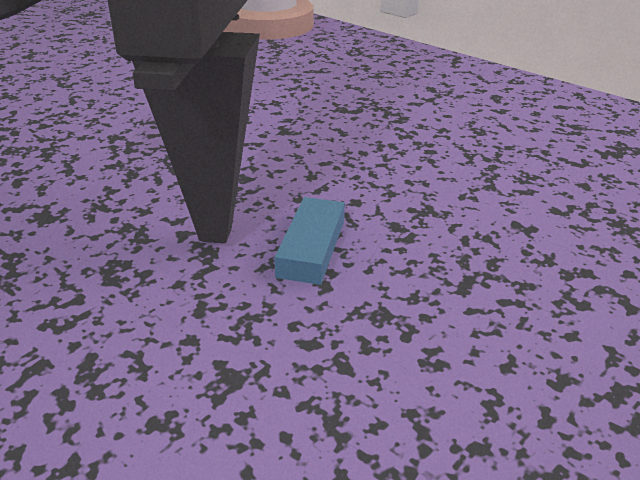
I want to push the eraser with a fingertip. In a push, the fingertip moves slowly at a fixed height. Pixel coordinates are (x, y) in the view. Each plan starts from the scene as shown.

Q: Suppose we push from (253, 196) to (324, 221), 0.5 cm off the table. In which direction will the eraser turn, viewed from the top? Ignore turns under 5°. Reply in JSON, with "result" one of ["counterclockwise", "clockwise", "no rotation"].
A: {"result": "clockwise"}

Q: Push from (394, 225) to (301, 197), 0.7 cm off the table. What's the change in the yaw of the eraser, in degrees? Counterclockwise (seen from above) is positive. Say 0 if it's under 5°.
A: 42

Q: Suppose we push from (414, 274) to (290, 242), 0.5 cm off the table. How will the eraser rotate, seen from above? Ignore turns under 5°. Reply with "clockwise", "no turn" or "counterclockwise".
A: clockwise

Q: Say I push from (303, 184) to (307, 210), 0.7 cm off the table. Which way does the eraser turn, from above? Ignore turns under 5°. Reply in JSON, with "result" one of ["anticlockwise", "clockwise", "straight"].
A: {"result": "straight"}
